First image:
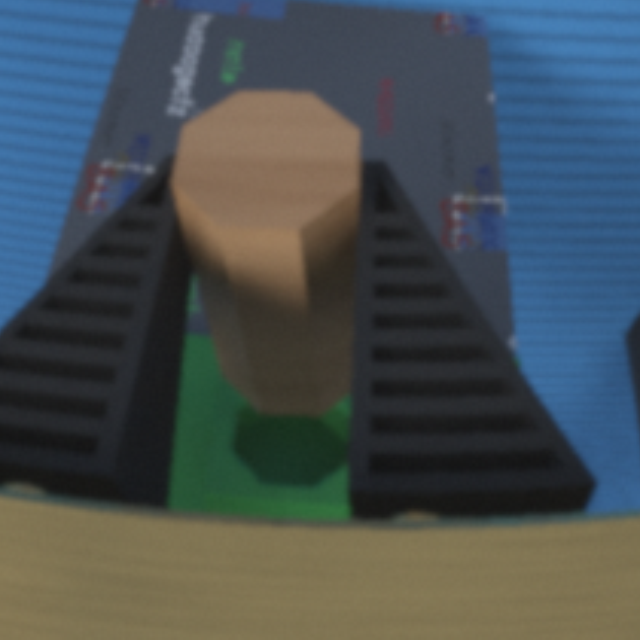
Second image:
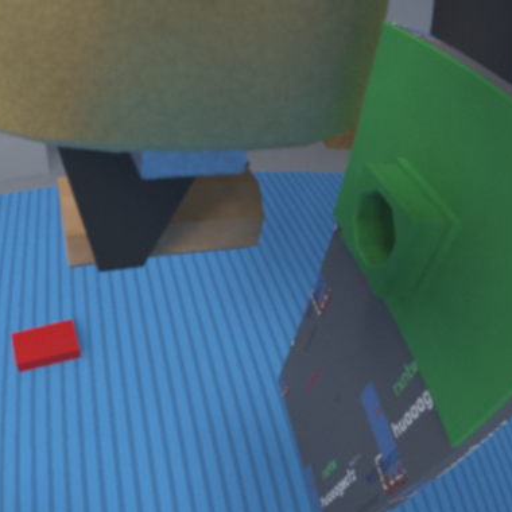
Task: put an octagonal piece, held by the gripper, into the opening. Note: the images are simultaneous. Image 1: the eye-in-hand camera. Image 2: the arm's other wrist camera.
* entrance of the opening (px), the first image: (292, 433)
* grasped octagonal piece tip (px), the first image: (295, 353)
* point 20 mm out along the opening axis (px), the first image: (295, 383)
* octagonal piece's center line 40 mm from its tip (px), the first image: (272, 196)
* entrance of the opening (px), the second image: (372, 229)
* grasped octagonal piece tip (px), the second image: (245, 207)
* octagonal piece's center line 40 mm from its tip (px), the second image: (94, 220)
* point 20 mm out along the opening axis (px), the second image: (316, 229)
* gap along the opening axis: 44 mm
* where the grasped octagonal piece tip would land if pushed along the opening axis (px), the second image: (380, 208)
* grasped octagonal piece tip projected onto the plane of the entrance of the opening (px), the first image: (289, 470)
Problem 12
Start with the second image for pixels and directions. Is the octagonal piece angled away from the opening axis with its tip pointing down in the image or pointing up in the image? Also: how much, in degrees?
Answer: up, 1°
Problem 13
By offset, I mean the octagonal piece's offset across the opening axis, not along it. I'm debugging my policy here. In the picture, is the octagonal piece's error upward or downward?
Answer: Upward
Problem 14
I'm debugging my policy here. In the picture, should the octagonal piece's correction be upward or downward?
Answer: Downward
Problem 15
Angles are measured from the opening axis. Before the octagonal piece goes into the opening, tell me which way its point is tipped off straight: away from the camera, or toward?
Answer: Away
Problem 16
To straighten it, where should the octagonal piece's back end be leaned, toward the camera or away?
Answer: It should be leaned away from the camera.
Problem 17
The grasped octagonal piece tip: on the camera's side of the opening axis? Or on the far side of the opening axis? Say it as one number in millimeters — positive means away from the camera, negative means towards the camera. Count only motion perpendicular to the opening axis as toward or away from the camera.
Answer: -5
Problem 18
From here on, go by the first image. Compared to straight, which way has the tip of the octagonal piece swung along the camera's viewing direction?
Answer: Away from the camera
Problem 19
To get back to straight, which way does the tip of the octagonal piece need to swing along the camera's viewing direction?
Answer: Toward the camera
